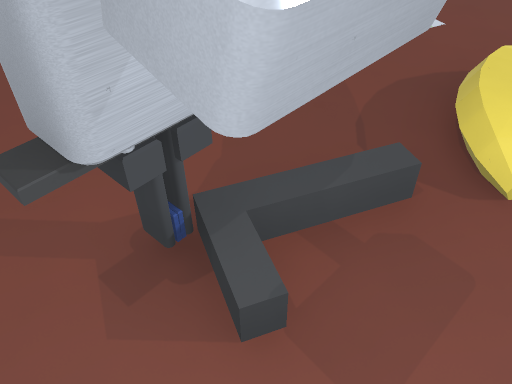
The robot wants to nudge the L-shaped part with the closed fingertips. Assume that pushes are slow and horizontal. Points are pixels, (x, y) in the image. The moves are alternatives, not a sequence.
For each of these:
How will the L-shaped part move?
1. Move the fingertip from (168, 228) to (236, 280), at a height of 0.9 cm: It slides, and turns counterclockwise by about 15° (seen from above).
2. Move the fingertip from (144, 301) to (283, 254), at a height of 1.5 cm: It slides, and turns counterclockwise by about 20° (seen from above).
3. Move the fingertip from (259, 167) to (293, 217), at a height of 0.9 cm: It slides along with almost no turn.
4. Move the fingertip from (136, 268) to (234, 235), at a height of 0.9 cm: It slides along with almost no turn.
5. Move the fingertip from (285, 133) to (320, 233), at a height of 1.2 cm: It slides, and turns clockwise by about 35° (seen from above).
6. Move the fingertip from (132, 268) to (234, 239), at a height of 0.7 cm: It slides along with almost no turn.
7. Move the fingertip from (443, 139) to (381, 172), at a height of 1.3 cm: It slides along with almost no turn.
